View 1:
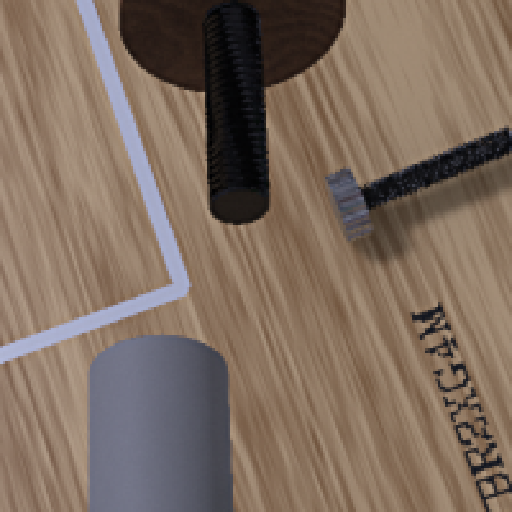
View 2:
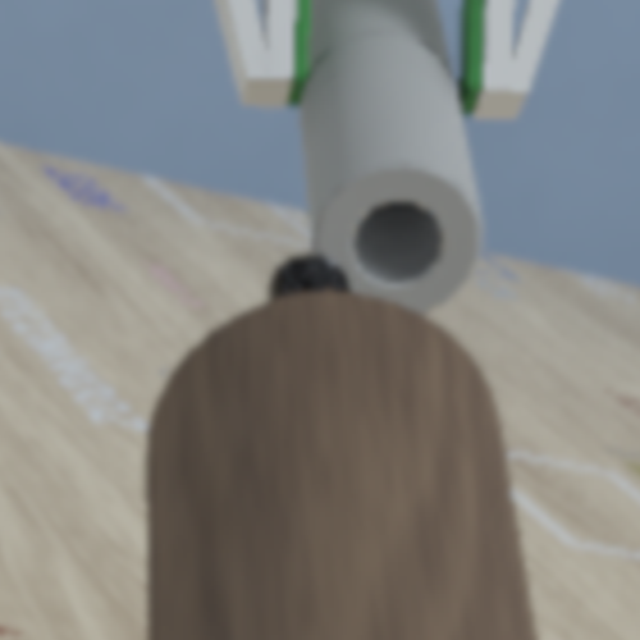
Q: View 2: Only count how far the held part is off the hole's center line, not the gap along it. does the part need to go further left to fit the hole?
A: no
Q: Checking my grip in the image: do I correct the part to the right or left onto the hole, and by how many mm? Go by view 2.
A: Right, 6.8 mm
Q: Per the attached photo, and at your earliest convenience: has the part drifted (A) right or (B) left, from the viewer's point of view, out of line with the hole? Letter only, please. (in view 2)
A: B
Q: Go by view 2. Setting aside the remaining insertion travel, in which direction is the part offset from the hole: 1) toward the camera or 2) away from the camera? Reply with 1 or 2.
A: 1
